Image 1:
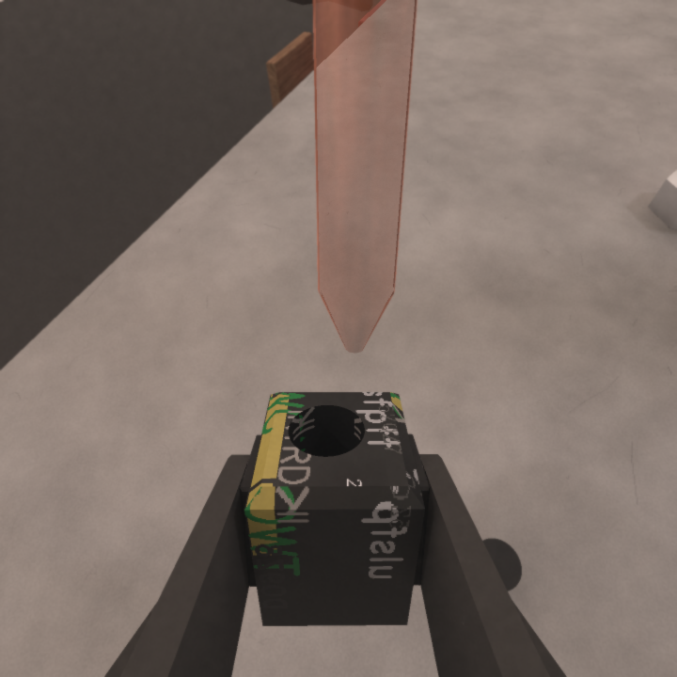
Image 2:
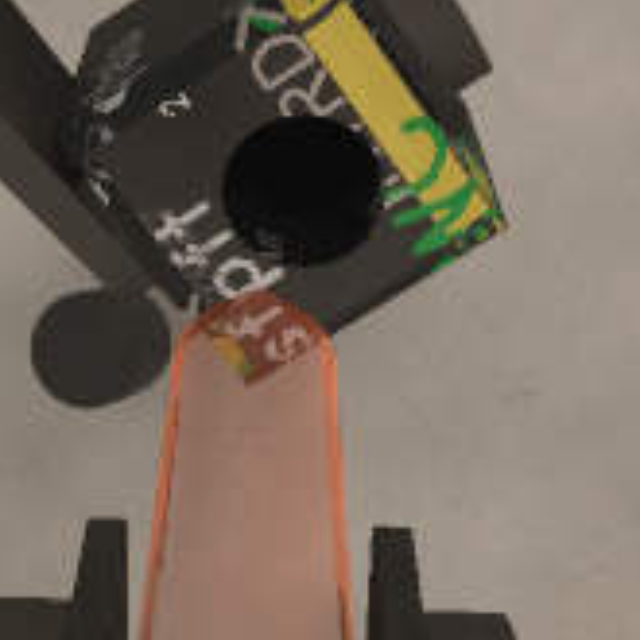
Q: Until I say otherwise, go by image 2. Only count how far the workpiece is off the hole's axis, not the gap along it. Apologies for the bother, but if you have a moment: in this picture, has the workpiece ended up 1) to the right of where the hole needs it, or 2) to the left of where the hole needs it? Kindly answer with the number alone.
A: 2
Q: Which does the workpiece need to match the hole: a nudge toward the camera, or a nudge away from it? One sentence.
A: It needs a nudge toward the camera.
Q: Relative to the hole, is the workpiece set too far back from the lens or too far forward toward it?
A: Too far back from the lens, 2.3 mm.
